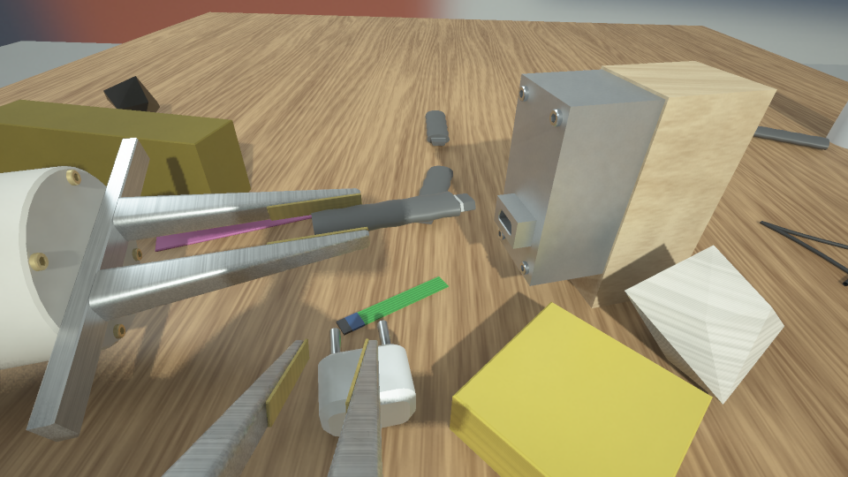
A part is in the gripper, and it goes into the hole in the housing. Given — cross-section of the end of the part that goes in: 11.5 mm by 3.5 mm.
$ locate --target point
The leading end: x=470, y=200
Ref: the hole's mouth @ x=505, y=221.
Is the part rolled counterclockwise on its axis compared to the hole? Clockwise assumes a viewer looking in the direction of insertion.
yes
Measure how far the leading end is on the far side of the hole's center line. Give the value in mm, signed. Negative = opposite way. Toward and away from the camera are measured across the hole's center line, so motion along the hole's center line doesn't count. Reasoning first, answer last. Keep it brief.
Leading end at x=470, y=200, hole at x=505, y=221
Gap along the axis ≈ 12.8 mm
Pushed straight in, it lands at x=500, y=197
Its miss has a component of 1.7 px away from the camera
Scale that way ≈ 0.96 px/mm
Offset = 1.7 / 0.96 = 1.8 mm
So: 1.8
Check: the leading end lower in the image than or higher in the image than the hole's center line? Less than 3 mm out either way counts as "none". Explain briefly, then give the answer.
Leading end at x=470, y=200, hole at x=505, y=221
Gap along the axis ≈ 12.8 mm
Pushed straight in, it lands at x=500, y=197
Its miss has a component of 24.8 px up in the image
Scale that way ≈ 2.46 px/mm
Offset = 24.8 / 2.46 = 10.1 mm
So: higher
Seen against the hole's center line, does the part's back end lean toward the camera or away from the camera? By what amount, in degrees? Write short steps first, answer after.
If it were straight, the part would be seen about 71° from end-on
It's seen about 70° from end-on
Its back end leans 71 - 70 = 1° toward the camera, so its leading end points away from the camera
So: toward, 1°
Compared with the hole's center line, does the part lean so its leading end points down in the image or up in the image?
up
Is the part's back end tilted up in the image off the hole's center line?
no
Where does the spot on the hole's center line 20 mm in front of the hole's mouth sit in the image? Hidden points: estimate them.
x=457, y=227
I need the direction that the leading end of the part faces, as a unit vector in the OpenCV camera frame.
[0.96, -0.17, 0.24]
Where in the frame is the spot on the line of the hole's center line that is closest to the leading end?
x=475, y=225
